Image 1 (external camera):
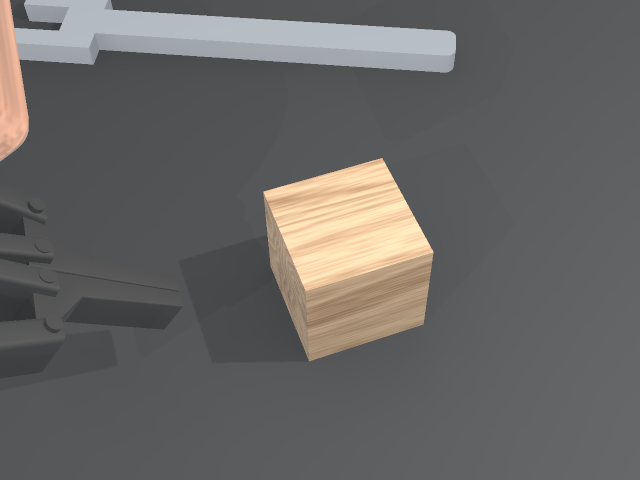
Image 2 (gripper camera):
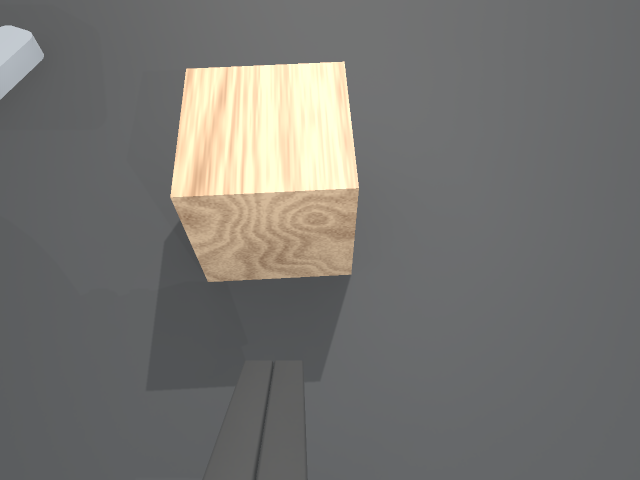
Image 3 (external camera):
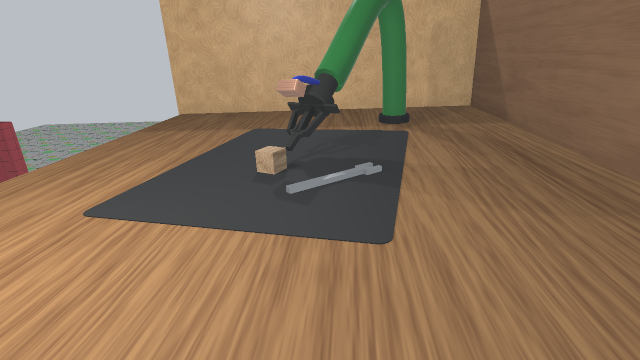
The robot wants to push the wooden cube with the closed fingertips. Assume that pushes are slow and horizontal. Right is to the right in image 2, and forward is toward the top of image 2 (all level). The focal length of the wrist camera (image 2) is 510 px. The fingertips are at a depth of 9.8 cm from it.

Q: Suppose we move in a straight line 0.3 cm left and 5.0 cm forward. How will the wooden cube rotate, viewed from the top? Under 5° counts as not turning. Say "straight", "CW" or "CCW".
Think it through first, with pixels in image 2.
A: The push goes from (274, 386) to (271, 179).
In image 2, it goes mostly up.
The center of mass is at (273, 177). Projected to the push's height, it's at (270, 161).
The push's line passes through the center of mass.
Pushing up, through the center of mass, slides it with almost no turn.
Answer: straight

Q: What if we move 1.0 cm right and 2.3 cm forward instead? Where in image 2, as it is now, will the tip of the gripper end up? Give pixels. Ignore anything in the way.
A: (326, 278)

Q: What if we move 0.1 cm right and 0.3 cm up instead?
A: (279, 381)

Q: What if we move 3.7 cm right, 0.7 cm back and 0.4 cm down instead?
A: (466, 430)
